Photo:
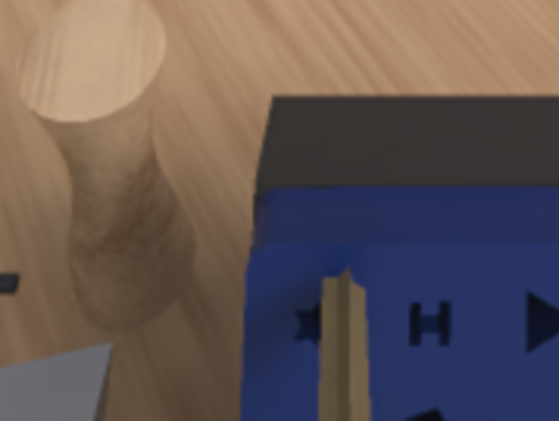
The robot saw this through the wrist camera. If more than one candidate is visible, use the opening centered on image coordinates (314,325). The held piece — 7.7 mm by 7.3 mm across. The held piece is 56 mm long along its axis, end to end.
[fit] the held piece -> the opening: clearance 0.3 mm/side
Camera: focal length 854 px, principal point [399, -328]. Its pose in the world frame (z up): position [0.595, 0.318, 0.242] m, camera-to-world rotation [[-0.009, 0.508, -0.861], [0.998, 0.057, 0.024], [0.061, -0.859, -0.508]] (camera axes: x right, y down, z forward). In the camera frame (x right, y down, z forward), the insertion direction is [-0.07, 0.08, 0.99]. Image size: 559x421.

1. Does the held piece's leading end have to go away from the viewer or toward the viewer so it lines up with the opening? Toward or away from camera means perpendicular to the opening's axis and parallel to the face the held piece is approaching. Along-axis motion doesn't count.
away
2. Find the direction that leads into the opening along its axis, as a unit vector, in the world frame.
[-0.81, -0.04, -0.58]
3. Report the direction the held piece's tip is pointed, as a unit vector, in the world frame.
[-0.81, -0.04, -0.58]
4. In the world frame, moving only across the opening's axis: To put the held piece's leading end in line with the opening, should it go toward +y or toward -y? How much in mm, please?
-y, 4.4 mm
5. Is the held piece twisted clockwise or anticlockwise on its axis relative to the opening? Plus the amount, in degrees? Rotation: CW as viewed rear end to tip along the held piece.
anticlockwise, 2.0 deg
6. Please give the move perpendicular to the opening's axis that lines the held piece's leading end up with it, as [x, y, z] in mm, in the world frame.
[4.6, -4.4, -6.2]
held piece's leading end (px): [341, 289]
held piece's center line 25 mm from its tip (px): [341, 397]
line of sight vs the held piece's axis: 31.0 deg
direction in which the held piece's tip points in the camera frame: [-0.07, 0.08, 0.99]
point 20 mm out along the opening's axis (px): [310, 412]
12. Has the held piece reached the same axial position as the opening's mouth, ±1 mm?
no
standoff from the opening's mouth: 2.7 mm
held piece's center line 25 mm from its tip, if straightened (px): [341, 397]
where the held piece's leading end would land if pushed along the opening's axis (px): [341, 280]
